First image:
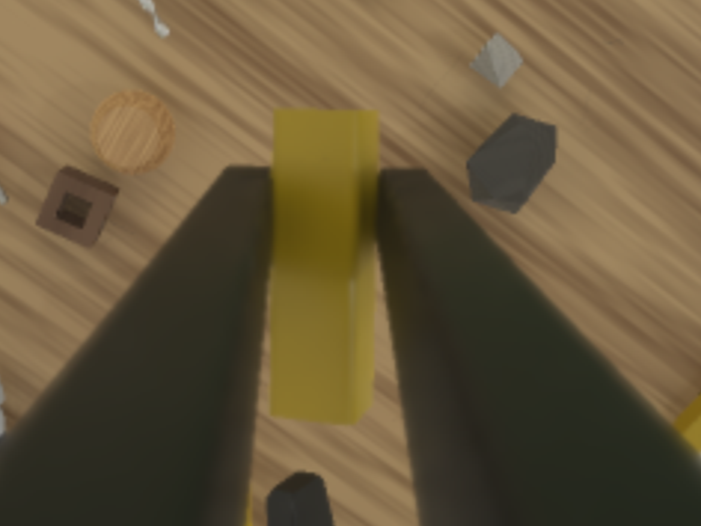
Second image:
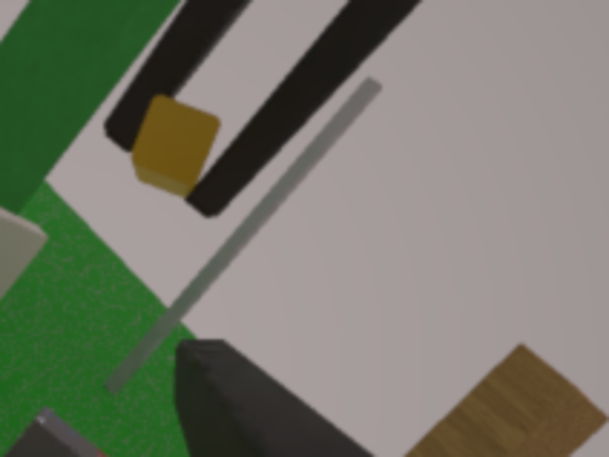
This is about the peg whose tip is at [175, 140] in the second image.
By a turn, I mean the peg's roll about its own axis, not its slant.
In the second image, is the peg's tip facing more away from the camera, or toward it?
Toward

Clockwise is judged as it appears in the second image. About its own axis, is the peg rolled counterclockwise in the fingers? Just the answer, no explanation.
Yes
